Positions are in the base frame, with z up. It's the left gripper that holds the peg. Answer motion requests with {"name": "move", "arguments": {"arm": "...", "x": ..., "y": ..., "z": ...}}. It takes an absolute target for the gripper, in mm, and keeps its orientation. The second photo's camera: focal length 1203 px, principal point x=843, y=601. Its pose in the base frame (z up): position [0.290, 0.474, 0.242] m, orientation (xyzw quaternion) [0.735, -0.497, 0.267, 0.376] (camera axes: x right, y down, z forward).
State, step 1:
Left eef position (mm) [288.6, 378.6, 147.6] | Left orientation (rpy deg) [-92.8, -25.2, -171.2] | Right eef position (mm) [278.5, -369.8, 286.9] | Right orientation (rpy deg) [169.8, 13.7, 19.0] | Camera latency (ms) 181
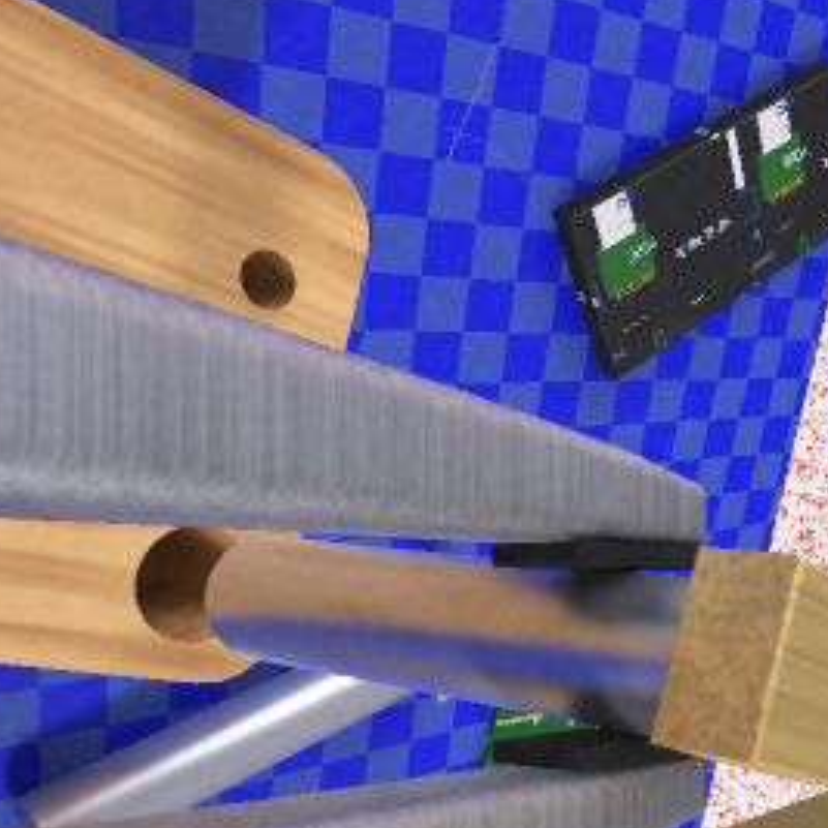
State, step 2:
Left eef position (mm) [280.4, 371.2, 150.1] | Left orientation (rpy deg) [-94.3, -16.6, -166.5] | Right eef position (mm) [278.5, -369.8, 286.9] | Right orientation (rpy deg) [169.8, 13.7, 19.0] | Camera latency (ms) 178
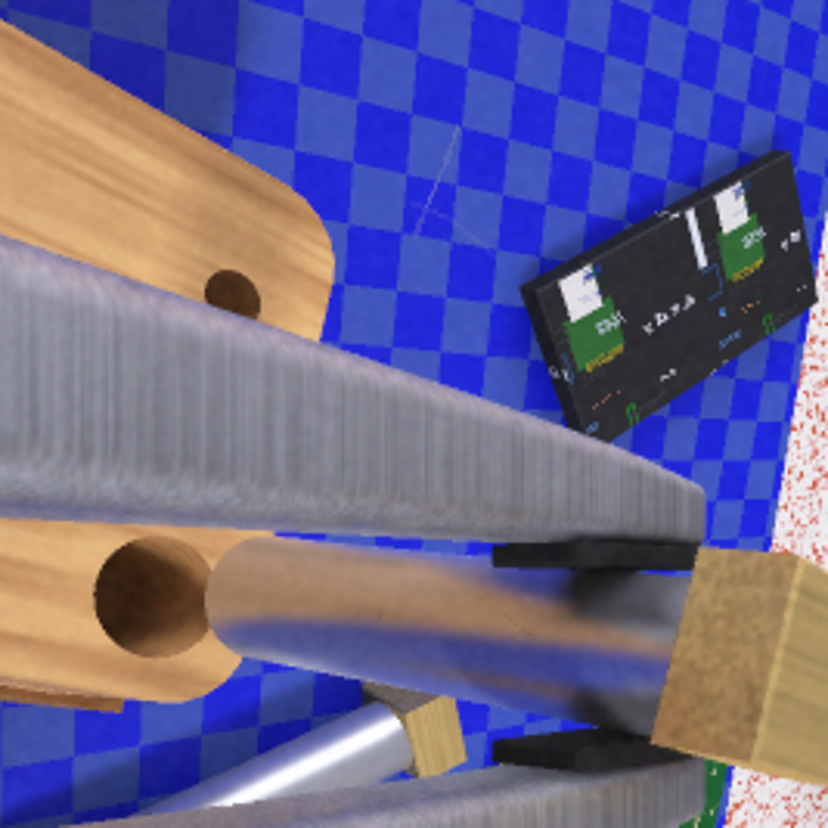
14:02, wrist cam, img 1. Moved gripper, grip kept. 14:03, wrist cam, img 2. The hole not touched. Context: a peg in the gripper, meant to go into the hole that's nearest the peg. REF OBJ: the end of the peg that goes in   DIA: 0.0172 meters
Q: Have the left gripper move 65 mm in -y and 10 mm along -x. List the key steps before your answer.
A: Now at [280.4, 371.2, 150.1]
Move by [-10.0, -65.0, 0.0]
x: 280.4 - 10.0 = 270.4
y: 371.2 - 65.0 = 306.2
z: 150.1 + 0.0 = 150.1
Answer: {"name": "move", "arguments": {"arm": "left", "x": 270.4, "y": 306.2, "z": 150.1}}
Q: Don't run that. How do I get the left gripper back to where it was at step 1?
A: {"name": "move", "arguments": {"arm": "left", "x": 288.6, "y": 378.6, "z": 147.6}}
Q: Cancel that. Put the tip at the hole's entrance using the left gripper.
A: {"name": "move", "arguments": {"arm": "left", "x": 274.2, "y": 375.4, "z": 133.5}}
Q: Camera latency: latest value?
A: 178 ms
